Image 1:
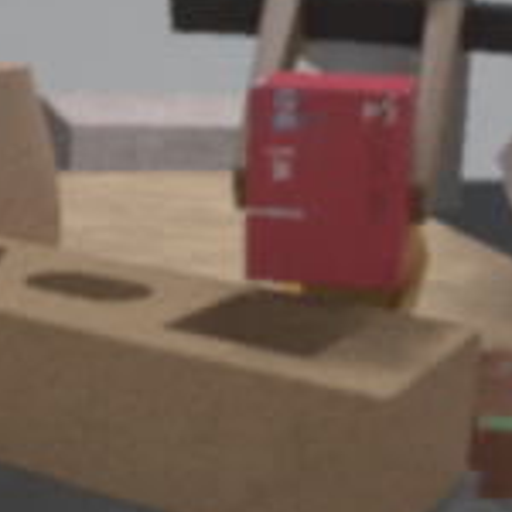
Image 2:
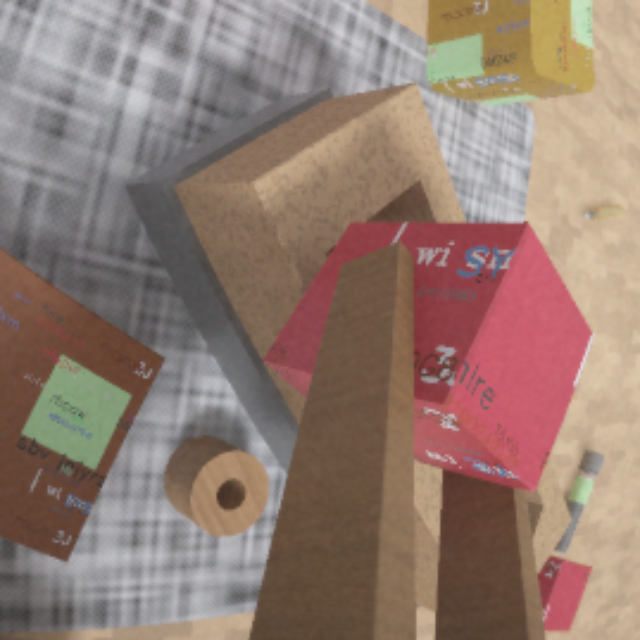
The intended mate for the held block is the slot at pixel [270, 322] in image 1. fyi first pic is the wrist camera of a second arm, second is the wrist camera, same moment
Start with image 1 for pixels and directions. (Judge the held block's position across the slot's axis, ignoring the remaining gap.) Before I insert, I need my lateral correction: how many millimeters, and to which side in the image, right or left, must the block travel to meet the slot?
15 mm, left
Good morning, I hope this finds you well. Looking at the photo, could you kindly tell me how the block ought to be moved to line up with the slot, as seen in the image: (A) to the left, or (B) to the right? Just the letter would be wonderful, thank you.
A
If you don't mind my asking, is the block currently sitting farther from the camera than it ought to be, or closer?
farther
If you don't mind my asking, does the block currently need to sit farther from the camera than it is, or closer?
closer
